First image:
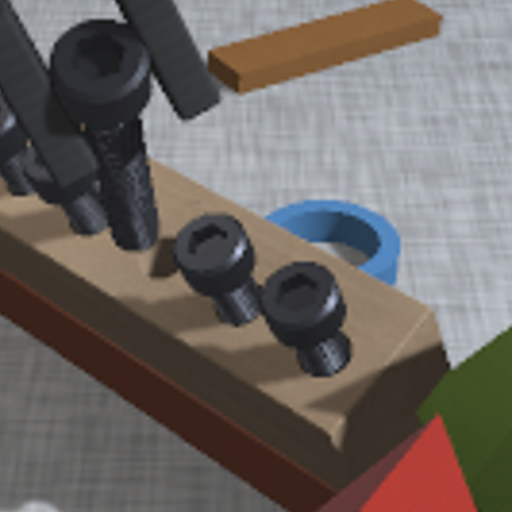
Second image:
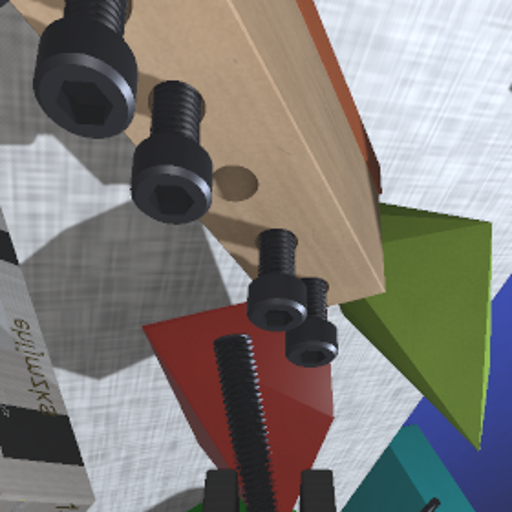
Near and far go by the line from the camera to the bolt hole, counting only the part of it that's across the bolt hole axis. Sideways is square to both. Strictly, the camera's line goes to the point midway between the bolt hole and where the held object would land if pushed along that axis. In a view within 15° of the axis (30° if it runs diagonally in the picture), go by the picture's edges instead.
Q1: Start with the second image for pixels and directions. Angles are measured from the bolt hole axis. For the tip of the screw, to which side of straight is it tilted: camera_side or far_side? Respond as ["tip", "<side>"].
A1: ["tip", "camera_side"]
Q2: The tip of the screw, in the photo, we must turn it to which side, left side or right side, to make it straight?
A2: right
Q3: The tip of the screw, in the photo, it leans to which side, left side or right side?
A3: left
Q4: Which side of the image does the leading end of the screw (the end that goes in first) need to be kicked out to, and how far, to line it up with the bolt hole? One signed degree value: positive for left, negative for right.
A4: -11°
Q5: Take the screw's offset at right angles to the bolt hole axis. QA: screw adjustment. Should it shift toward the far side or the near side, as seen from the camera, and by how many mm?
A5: Near side, 13.8 mm
